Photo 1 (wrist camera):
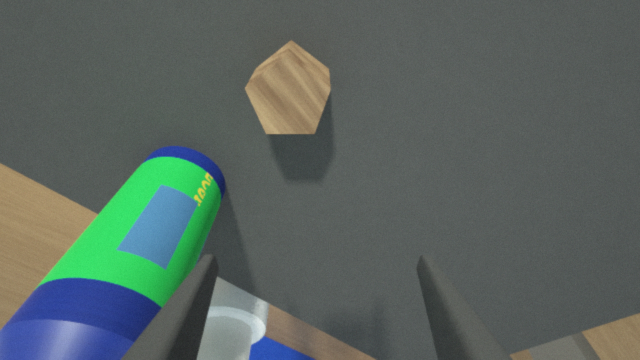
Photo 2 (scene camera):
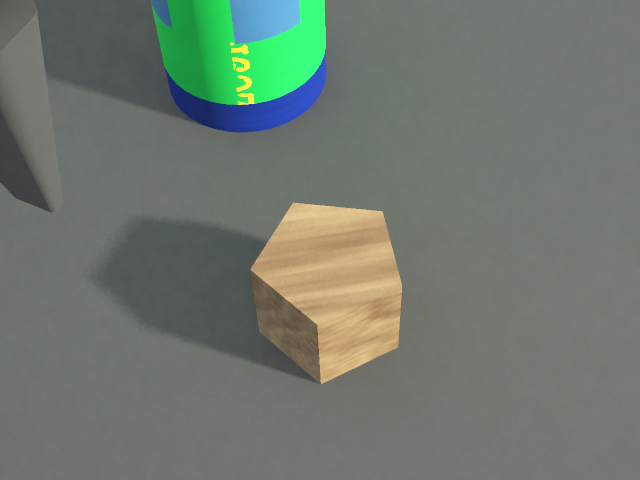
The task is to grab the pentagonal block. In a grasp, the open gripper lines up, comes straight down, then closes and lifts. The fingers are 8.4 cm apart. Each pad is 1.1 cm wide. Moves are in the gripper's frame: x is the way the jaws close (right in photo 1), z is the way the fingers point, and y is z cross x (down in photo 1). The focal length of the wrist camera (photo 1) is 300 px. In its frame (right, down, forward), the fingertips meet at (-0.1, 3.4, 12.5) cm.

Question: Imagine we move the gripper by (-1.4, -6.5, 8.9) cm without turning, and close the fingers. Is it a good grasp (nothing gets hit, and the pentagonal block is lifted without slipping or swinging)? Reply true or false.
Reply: false

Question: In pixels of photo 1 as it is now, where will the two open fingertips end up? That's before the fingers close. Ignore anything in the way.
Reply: (212, 44) and (372, 45)

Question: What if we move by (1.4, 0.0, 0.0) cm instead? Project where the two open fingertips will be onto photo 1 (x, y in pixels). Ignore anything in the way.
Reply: (250, 261) and (451, 261)

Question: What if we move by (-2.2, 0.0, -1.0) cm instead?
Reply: (154, 281) and (369, 282)

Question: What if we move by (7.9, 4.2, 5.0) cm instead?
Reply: (375, 240) and (507, 240)

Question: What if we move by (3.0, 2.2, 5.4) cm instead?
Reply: (298, 211) and (437, 212)
